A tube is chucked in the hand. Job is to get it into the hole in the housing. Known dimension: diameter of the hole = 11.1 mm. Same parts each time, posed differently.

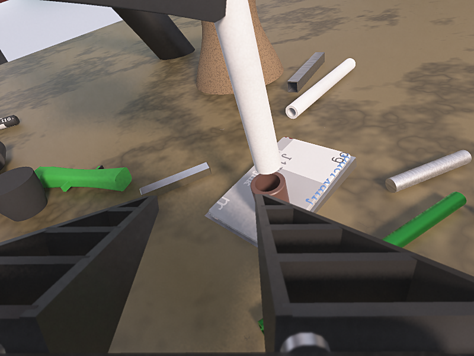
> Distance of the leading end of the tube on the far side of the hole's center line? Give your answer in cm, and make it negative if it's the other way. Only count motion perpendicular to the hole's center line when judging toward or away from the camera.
-0.2
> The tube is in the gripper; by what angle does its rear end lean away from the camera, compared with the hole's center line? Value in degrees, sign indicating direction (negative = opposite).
1.3
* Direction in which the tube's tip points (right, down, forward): [0.25, 0.73, 0.63]

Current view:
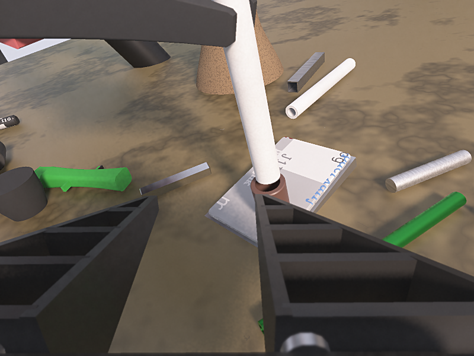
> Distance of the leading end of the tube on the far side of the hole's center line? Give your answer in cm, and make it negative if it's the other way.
0.1
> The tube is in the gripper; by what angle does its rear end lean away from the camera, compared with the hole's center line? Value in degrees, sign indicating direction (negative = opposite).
3.1
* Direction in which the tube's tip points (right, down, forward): [0.23, 0.76, 0.61]

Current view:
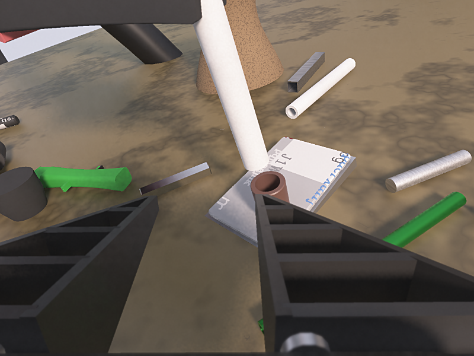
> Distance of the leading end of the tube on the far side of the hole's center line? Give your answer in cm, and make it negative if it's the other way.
0.2
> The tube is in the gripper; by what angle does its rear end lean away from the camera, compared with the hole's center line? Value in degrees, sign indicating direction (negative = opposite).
4.6
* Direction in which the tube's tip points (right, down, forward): [0.30, 0.75, 0.58]

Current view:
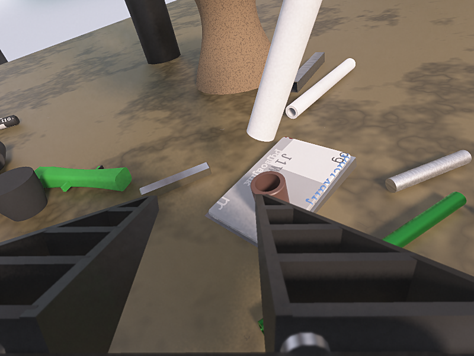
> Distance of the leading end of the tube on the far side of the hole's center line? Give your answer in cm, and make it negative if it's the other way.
-0.1
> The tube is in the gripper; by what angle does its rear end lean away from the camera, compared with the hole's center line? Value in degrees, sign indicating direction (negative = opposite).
5.3
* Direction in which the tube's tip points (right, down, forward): [-0.23, 0.79, 0.56]

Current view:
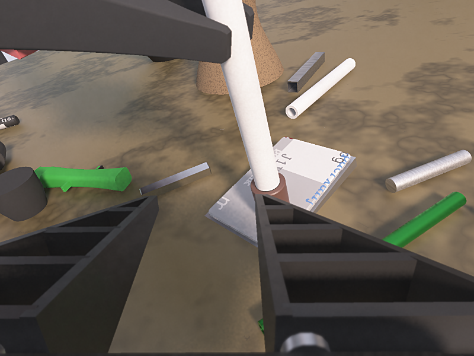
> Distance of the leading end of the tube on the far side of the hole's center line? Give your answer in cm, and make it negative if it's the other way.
0.0
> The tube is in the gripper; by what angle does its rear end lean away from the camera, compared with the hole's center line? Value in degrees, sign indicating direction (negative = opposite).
0.0
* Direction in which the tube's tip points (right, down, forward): [0.25, 0.72, 0.65]

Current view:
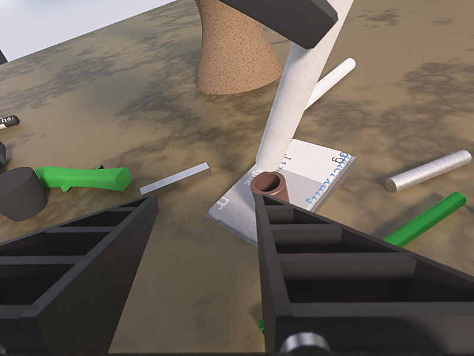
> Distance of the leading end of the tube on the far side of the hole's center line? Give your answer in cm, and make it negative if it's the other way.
0.4
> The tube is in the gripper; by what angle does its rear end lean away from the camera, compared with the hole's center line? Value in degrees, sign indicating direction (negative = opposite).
-17.1
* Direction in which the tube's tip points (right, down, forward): [-0.14, 0.54, 0.83]
